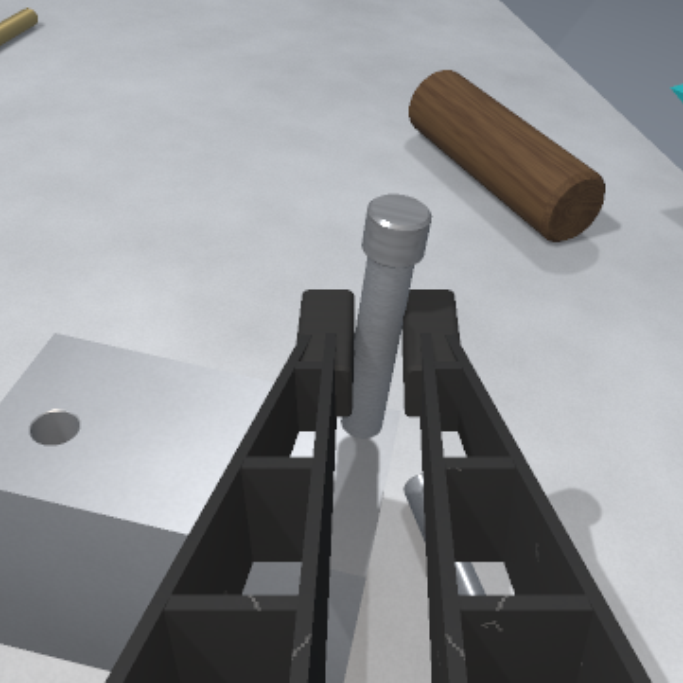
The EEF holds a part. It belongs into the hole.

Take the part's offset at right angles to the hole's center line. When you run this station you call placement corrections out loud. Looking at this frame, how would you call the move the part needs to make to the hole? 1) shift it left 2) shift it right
1
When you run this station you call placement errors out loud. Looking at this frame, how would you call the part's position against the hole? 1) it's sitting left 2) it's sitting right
2
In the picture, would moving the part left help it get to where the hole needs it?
Yes
